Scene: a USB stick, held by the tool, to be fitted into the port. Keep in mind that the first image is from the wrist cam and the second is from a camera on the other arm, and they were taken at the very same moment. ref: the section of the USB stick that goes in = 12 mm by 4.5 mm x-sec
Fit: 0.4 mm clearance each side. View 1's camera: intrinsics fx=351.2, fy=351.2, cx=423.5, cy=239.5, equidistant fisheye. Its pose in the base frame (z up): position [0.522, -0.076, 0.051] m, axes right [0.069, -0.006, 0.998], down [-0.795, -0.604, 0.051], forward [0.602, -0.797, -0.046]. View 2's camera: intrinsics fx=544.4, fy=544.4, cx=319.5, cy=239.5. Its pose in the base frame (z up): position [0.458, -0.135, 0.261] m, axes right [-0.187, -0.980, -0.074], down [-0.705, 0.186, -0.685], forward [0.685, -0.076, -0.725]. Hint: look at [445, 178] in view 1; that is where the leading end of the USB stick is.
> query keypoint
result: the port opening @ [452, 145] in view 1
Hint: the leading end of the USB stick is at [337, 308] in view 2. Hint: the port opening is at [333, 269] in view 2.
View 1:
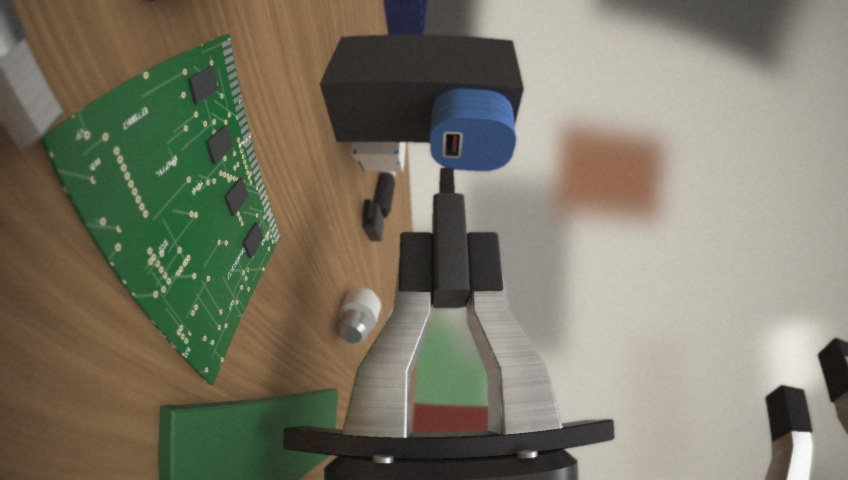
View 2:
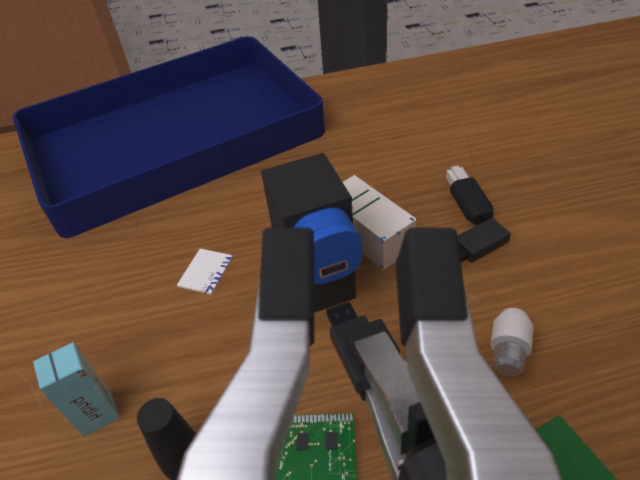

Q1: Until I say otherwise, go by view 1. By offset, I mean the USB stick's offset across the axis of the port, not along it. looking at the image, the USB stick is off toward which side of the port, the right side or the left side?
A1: the left side
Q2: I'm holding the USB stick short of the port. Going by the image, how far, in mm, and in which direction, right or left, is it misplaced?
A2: 2 mm, left
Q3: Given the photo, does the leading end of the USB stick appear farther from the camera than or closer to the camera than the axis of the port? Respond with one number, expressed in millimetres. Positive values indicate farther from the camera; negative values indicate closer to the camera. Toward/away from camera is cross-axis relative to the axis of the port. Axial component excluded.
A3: -6
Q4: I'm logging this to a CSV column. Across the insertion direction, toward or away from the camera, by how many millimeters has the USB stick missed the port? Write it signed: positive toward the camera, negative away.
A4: 6
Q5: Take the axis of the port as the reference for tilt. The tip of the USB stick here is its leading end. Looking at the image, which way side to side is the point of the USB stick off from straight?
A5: Left
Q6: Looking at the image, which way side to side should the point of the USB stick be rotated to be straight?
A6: Right
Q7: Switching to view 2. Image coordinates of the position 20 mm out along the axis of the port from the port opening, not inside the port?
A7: [349, 298]
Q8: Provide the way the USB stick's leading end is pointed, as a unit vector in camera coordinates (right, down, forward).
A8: [-0.34, -0.62, 0.71]
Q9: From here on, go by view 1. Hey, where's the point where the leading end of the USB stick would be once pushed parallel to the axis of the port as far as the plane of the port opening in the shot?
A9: [447, 133]
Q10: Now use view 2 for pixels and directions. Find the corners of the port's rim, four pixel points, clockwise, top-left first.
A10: [321, 269], [345, 261], [345, 268], [322, 276]
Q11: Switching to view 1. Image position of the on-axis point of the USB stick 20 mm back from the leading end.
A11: [448, 229]
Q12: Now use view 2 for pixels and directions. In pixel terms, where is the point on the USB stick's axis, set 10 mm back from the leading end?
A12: [346, 323]
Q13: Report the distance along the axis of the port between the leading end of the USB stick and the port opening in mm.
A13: 22 mm
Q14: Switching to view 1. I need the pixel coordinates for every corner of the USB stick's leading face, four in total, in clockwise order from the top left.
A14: [440, 167], [453, 167], [451, 188], [438, 188]
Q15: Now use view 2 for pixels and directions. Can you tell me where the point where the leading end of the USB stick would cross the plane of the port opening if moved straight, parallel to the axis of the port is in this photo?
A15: [321, 275]
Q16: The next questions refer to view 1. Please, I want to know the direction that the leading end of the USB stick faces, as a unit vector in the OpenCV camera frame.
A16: [0.00, -0.89, 0.46]
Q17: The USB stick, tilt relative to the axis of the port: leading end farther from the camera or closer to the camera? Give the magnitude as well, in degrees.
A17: 0°
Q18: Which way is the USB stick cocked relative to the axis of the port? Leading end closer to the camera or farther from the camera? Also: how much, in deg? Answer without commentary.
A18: 0°
